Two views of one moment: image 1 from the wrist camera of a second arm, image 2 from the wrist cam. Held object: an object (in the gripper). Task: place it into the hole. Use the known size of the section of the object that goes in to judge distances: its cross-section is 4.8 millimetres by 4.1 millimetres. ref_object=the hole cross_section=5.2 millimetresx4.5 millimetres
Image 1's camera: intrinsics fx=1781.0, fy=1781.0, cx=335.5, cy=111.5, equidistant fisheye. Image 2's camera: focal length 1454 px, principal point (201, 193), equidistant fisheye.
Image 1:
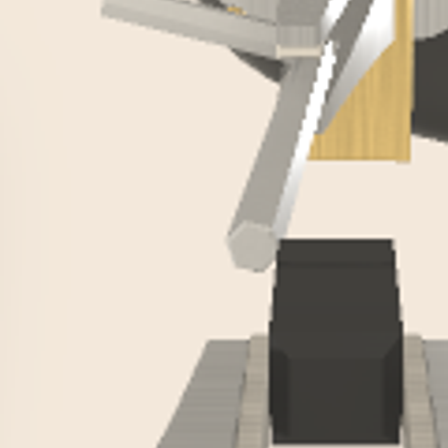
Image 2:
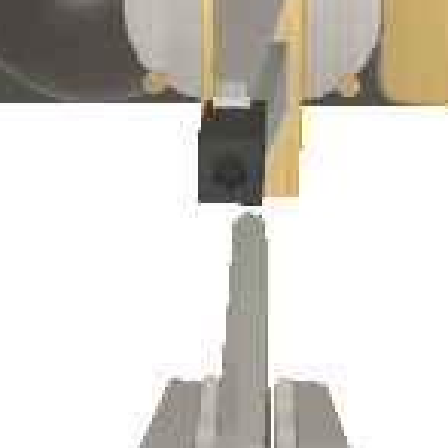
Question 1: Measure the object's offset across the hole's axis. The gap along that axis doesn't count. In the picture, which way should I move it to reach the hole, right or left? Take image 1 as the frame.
right
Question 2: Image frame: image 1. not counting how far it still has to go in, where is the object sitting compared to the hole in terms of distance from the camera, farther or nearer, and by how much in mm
nearer, 2.2 mm
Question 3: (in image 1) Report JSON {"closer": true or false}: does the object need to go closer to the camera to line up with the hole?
{"closer": false}
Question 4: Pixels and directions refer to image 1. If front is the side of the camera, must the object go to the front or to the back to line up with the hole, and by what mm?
To the back, 2.2 mm.
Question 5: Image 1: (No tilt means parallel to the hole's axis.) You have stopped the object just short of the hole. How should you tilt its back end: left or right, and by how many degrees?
Left, 3°
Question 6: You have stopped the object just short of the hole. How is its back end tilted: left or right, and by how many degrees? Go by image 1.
Right, 3°
